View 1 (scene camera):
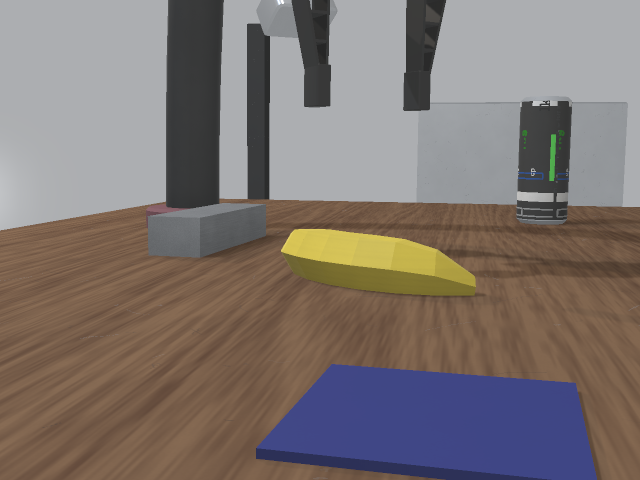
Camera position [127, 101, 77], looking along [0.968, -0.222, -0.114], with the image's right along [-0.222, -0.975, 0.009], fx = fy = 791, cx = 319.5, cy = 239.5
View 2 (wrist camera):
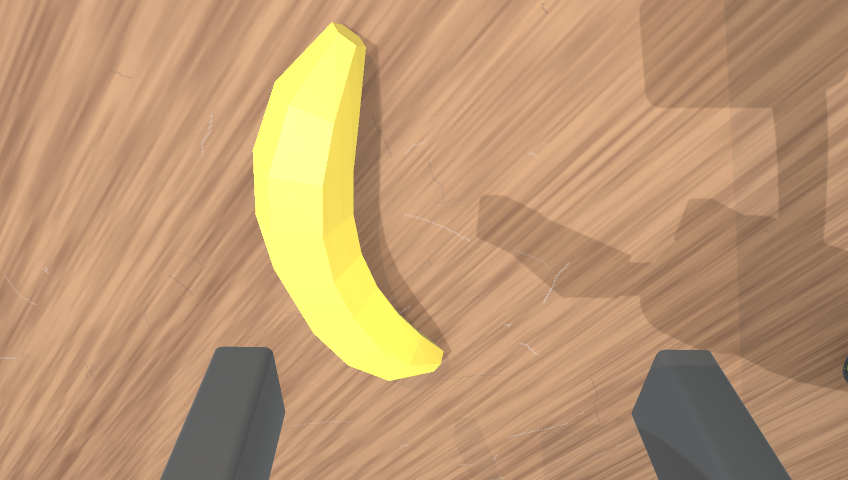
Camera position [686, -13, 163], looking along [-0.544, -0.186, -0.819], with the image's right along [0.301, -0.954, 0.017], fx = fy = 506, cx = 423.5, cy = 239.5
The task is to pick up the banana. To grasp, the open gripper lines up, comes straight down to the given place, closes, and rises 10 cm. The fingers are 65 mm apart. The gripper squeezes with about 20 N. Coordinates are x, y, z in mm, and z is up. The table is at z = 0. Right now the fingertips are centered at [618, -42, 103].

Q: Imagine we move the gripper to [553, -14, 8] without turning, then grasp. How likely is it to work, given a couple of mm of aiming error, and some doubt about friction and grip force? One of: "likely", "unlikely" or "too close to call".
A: likely
